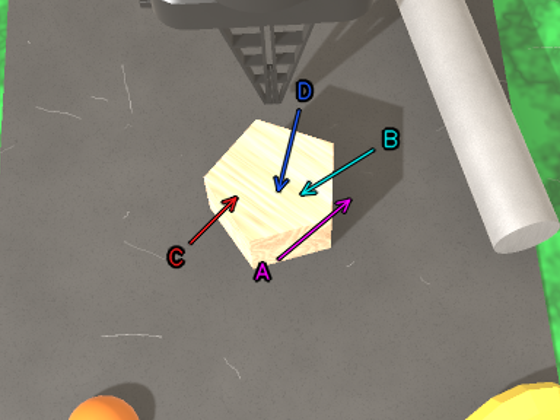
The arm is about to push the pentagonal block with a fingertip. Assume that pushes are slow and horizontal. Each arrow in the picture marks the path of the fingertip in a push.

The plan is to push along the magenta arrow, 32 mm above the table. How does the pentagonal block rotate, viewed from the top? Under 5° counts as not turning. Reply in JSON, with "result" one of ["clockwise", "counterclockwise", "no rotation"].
{"result": "counterclockwise"}
